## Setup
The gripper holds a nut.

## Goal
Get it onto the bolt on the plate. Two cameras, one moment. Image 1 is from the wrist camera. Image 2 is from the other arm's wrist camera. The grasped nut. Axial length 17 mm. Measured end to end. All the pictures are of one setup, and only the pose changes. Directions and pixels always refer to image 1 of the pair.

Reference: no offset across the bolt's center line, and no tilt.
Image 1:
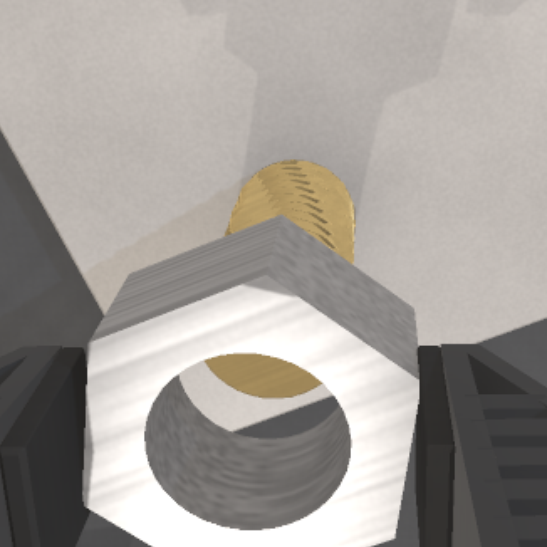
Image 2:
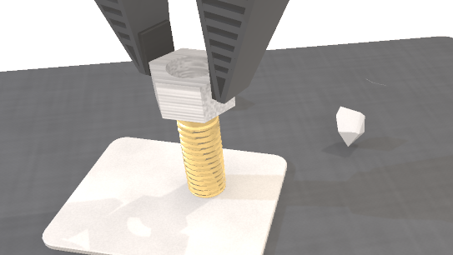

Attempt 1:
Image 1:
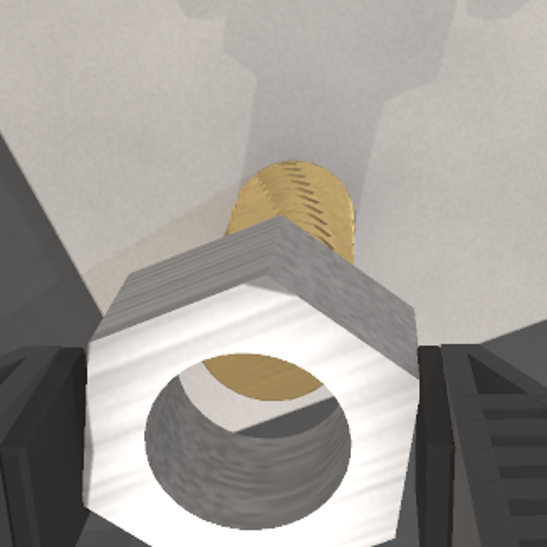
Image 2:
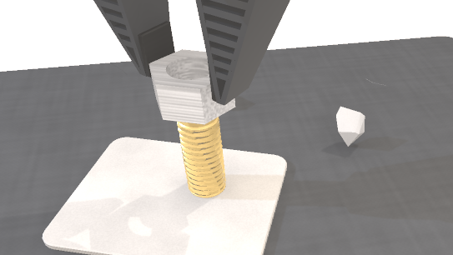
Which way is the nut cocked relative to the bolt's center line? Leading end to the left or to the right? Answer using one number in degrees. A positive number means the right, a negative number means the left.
-0.1
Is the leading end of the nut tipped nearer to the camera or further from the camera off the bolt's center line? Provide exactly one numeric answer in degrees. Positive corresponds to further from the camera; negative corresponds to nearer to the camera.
0.0
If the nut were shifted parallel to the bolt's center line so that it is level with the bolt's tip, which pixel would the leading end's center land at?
[270, 335]
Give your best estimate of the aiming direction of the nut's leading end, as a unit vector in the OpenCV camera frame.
[-0.01, -0.35, 0.94]

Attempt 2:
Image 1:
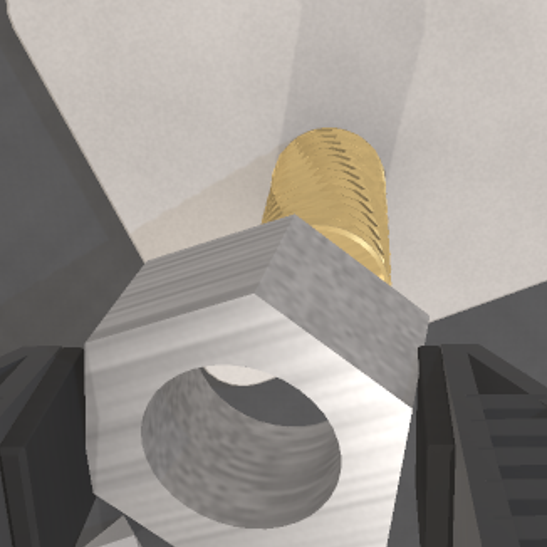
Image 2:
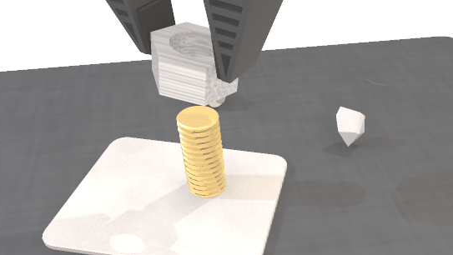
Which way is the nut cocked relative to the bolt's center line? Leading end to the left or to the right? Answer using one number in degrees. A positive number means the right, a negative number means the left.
8.3
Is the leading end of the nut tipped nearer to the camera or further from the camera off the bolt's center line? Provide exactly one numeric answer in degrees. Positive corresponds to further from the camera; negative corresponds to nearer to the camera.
-4.3
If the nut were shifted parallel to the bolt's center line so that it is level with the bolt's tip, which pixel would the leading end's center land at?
[292, 277]
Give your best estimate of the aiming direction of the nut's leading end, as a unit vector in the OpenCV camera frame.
[0.14, -0.44, 0.89]

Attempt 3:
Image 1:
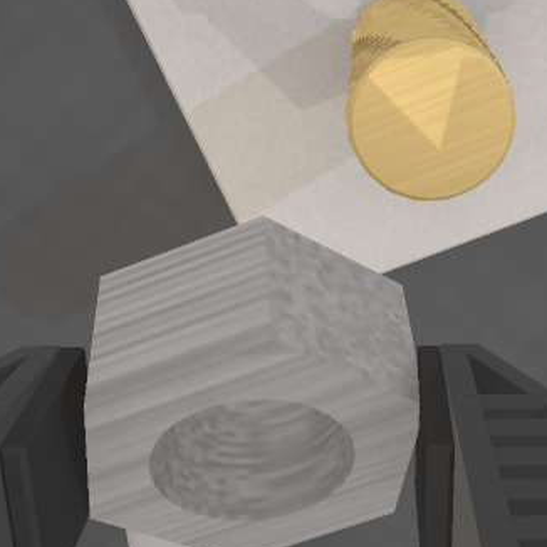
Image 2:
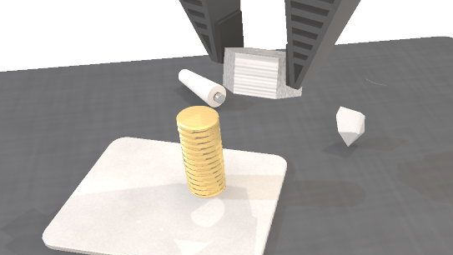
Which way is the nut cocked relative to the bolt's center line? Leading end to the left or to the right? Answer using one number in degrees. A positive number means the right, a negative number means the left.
-7.9
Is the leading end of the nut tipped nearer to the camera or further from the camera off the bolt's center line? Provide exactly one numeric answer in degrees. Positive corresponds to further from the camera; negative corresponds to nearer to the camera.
-19.6
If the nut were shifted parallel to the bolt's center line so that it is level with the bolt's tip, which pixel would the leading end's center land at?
[257, 302]
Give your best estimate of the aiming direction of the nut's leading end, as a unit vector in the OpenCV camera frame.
[-0.13, -0.66, 0.74]
